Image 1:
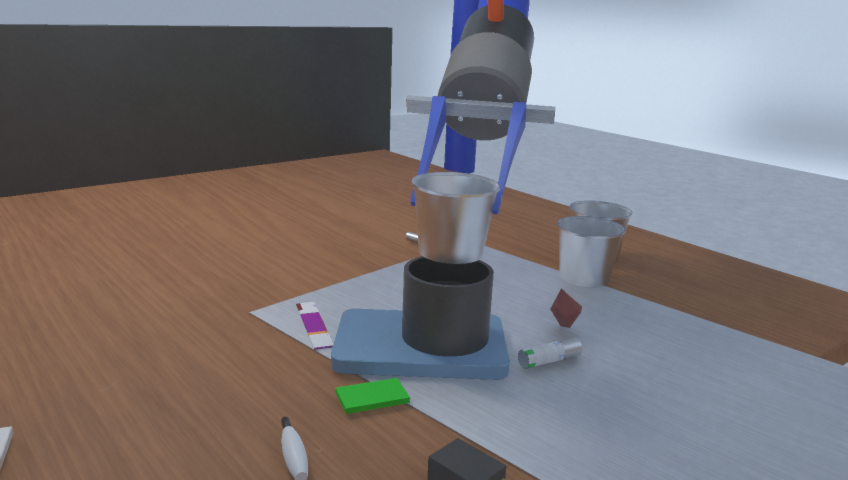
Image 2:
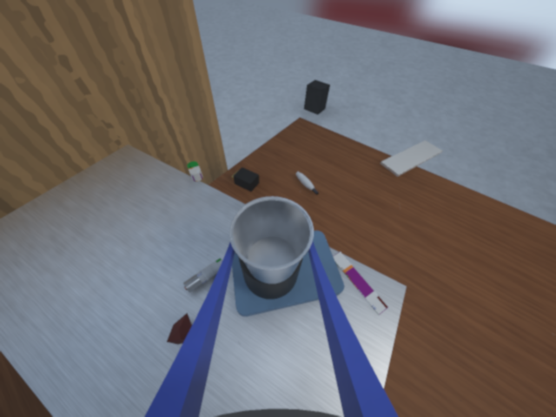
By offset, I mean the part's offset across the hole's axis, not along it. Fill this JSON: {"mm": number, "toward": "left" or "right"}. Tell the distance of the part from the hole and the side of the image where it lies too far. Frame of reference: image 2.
{"mm": 1.3, "toward": "right"}

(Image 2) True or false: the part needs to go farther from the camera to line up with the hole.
True

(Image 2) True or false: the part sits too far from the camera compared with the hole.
False
